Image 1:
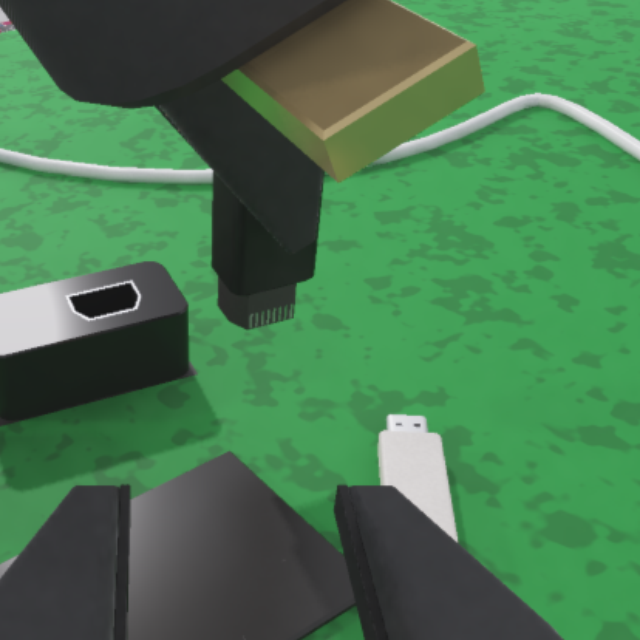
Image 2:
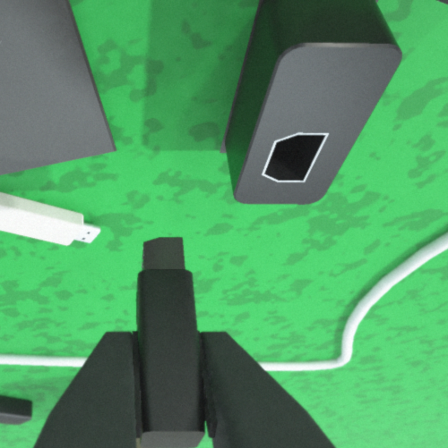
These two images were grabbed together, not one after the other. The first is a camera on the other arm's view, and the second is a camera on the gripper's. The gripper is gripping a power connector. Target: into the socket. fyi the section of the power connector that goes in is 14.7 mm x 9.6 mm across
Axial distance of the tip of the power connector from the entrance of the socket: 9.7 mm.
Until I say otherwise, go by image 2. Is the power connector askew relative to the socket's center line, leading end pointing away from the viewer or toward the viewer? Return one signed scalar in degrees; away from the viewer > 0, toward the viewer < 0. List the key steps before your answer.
Leading end at (161, 252)
30 mm back along its center line: (167, 364)
If it were straight, that would be at (167, 364)
The difference has a component of 0.4 px away from the viewer
At about 1.67 px/mm, that's 0.4 / 1.67 = 0.2 mm
Its tail end leans asin(0.2 / 30) = 0° that way
Answer: 0

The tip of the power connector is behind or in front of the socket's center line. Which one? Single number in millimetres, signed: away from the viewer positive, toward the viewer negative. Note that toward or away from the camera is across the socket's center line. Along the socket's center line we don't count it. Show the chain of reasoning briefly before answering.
Image 2: leading end at (161, 252), socket at (292, 158)
Image 1: leading end at (260, 311), socket at (105, 301)
Let g be the gap along the axis, d the offset away from image 2's camera, and s the offset to the right in image 2
s ≈ -34.0 mm
In image 2 it looks 13.9 mm out along the axis: 0.76 g + 0.63 d + 0.12 s = 13.9
In image 1 it looks 31.1 mm across the axis (right is positive): 0.87 d - 0.49 s = 31.1
Solving: g = 9.9 mm, d = 16.6 mm
Answer: 16.6
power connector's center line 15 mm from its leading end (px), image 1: (263, 249)
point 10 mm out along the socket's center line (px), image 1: (102, 265)
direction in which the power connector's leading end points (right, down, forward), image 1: [0.03, 0.79, 0.61]
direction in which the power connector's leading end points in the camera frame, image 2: [0.00, -0.84, 0.55]
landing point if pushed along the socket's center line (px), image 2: (159, 221)
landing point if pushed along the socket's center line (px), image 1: (258, 348)

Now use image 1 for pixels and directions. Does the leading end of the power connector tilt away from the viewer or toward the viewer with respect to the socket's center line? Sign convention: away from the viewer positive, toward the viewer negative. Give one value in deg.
0

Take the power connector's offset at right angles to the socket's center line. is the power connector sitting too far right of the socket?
yes

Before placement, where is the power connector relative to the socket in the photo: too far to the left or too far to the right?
It's too far to the right.
